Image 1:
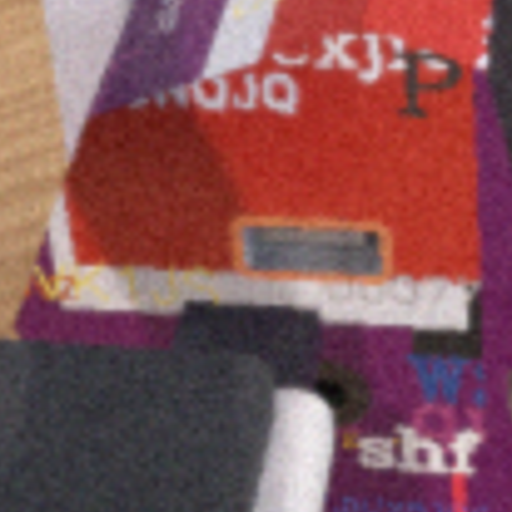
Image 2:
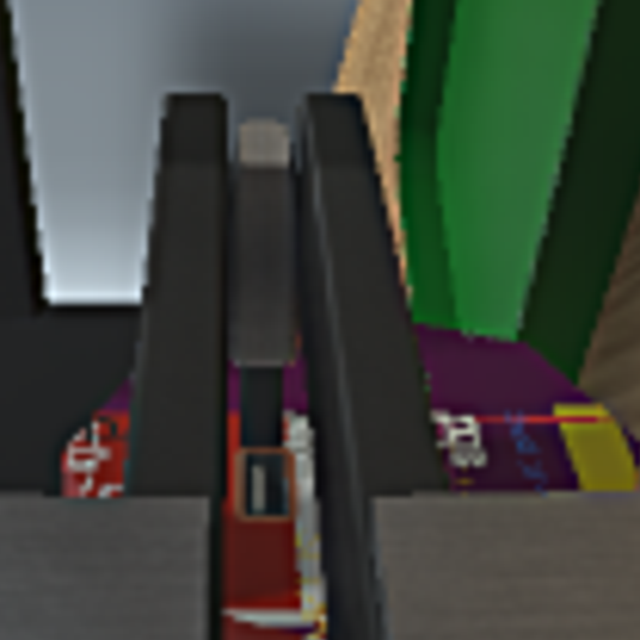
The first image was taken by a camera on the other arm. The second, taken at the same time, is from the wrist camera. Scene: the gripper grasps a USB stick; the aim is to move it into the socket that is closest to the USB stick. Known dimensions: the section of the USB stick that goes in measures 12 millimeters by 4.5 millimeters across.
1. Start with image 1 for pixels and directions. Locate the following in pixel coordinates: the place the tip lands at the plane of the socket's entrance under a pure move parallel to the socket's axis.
(274, 241)

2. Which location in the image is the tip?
(254, 321)

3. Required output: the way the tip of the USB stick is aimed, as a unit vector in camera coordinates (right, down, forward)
[0.20, -0.52, 0.83]

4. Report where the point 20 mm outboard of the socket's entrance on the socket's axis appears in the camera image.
(276, 400)

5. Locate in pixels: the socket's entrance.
(311, 250)

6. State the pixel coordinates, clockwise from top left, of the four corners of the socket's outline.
(240, 224), (380, 230), (382, 276), (245, 269)

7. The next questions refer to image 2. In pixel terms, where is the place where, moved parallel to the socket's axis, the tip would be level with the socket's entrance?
(259, 500)

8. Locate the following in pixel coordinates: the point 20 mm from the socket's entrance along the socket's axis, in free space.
(268, 336)

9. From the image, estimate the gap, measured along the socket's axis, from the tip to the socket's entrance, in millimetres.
11.2

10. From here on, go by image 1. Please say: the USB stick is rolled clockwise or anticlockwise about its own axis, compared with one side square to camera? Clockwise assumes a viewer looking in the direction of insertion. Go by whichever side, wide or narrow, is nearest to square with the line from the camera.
anticlockwise

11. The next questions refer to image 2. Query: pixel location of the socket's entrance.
(265, 483)

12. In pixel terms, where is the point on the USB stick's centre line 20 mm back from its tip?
(262, 260)

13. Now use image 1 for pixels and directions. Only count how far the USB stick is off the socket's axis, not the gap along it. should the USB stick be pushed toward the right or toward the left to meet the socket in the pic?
toward the right

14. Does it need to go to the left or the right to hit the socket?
right

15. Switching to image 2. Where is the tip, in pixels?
(260, 419)

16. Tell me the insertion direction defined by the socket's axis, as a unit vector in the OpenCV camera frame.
[0.00, 0.90, 0.43]

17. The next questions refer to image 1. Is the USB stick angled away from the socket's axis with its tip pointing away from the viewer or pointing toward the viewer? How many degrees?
0°

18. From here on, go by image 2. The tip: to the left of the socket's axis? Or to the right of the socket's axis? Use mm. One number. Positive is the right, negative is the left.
-0.7
